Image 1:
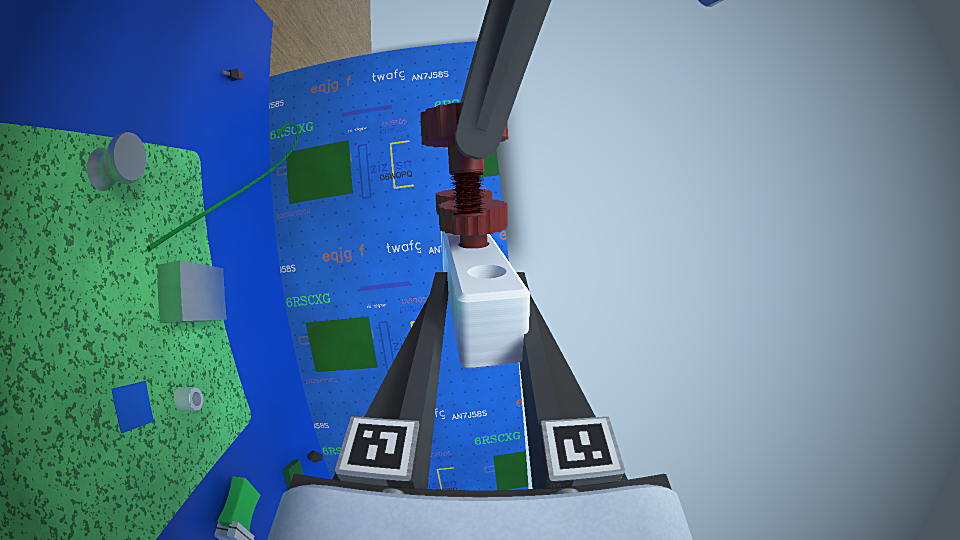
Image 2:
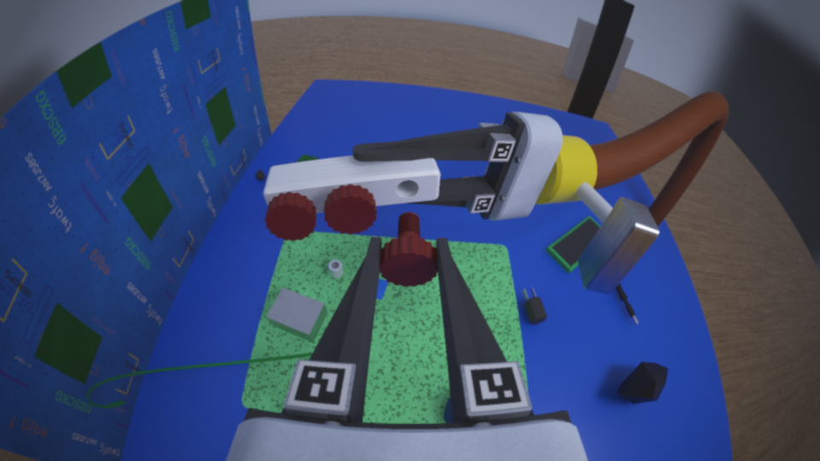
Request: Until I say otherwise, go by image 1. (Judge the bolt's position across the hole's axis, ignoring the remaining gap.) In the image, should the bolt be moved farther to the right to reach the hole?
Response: Yes

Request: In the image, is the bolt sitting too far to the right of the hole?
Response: No

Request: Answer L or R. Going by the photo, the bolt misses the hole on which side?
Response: L

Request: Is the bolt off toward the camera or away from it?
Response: away

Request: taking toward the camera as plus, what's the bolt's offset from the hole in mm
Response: -1.5 mm

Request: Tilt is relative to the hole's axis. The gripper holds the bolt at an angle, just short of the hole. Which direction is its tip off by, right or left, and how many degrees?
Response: Right, 2.0 degrees

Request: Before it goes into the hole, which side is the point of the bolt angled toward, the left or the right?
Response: It's angled toward the right.

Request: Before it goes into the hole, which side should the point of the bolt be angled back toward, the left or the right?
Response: It should be angled back toward the left.

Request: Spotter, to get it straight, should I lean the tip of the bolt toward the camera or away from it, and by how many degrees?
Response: Away from the camera, 9.4°
